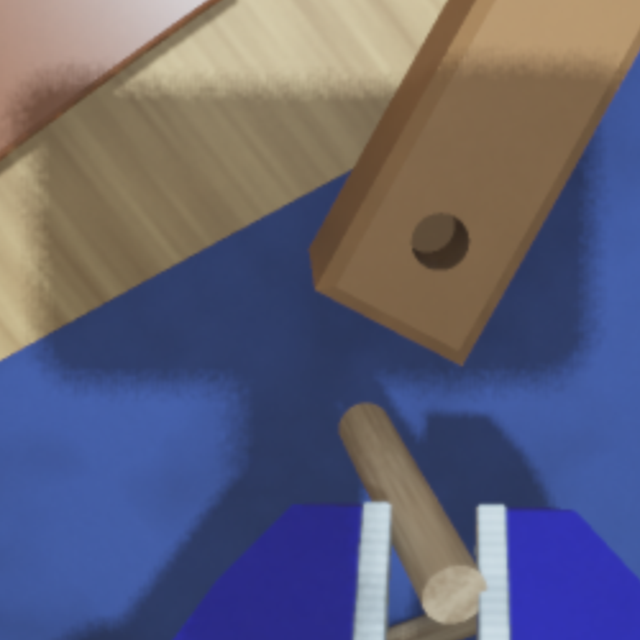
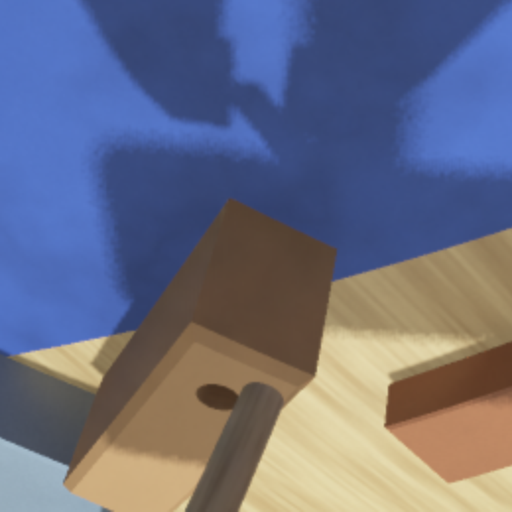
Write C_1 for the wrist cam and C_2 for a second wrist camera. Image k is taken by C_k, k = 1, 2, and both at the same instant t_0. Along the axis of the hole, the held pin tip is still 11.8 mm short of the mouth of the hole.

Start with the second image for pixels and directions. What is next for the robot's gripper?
Tilt the held pin's rear end 8.5° to the right and 3.4° away from the viewer, pivoting on its leading end. Shift the held pin 5.8 mm to the left and 19.6 mm away from the viewer. Then guide it straight in.
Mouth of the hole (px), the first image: [440, 241]
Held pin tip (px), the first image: [364, 427]
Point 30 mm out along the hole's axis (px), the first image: [483, 298]
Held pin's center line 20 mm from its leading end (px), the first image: [408, 510]
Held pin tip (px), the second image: [262, 397]
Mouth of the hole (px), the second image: [218, 397]
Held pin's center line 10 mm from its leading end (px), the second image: [236, 455]
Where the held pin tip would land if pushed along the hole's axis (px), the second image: [277, 328]
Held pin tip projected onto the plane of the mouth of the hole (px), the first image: [357, 395]
